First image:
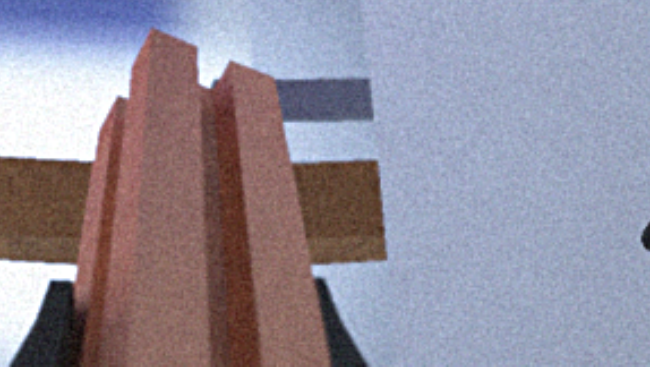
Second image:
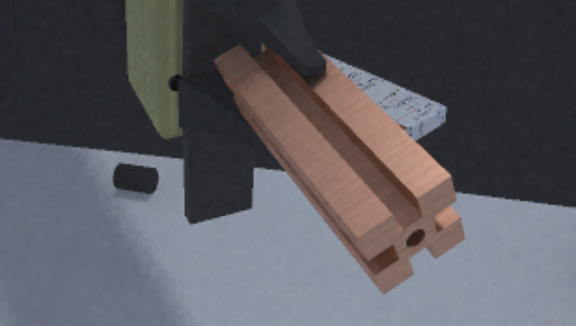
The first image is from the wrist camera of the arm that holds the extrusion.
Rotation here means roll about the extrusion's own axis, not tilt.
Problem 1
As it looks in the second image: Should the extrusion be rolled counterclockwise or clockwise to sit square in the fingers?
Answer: clockwise
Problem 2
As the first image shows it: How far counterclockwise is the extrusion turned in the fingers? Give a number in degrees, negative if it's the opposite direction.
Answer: -26
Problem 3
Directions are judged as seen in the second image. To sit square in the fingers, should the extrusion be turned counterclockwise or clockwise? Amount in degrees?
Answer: 26° clockwise
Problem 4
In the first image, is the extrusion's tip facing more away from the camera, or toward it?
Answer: away
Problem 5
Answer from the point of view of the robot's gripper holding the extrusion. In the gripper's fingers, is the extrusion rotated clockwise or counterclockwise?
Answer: clockwise
